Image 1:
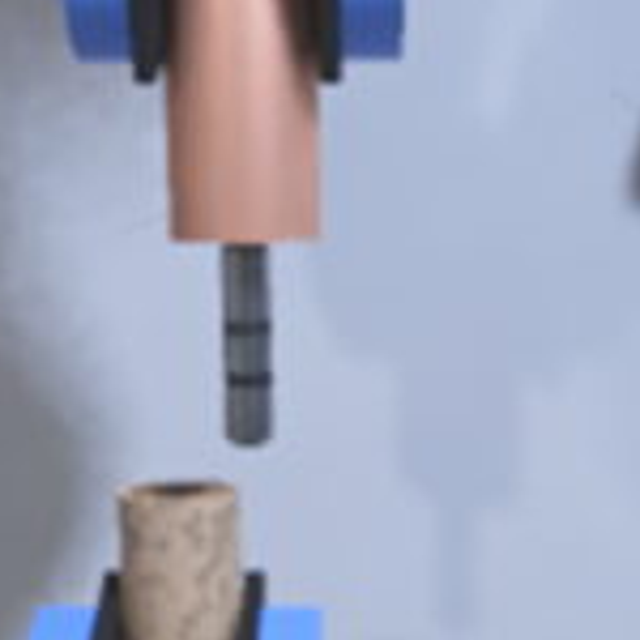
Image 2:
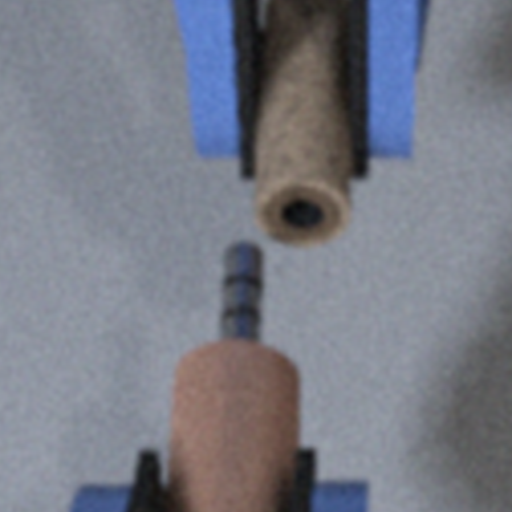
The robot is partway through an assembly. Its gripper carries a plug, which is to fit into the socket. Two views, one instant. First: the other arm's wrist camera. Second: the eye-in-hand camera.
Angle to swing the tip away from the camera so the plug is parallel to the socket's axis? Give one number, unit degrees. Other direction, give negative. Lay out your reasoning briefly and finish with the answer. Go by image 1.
If it were straight, the plug would be seen about 81° from end-on
It's seen about 81° from end-on
Its rear end leans 81 - 81 = 0°
So: 0
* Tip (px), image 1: (250, 444)
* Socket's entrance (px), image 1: (178, 489)
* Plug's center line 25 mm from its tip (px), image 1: (241, 71)
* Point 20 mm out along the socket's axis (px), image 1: (169, 194)
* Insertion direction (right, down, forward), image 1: [0.01, 0.97, 0.23]
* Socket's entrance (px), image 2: (302, 214)
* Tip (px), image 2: (244, 250)
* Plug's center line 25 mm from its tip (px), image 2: (232, 492)
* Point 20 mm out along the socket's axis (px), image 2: (297, 399)
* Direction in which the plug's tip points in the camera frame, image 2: [-0.01, -0.84, 0.54]
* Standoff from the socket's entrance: 2.9 mm
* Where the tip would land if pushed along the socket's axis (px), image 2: (246, 225)
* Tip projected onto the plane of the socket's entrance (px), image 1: (251, 485)
